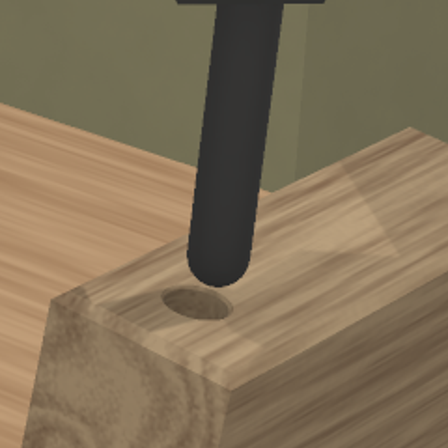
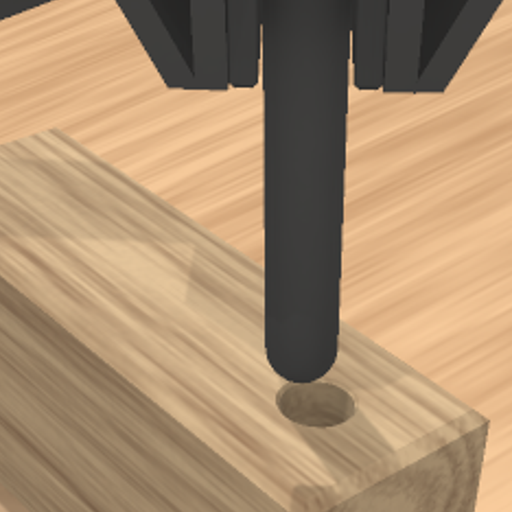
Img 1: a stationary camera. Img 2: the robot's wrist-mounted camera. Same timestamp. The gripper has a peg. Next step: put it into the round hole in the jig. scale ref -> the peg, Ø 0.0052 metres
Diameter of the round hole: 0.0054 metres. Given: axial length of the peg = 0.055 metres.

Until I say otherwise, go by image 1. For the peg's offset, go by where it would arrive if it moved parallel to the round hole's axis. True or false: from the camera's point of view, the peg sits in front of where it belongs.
False

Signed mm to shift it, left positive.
1.1 mm

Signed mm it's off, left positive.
-1.1 mm

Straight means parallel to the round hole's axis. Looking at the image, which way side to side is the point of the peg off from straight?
Right

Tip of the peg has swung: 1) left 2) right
2
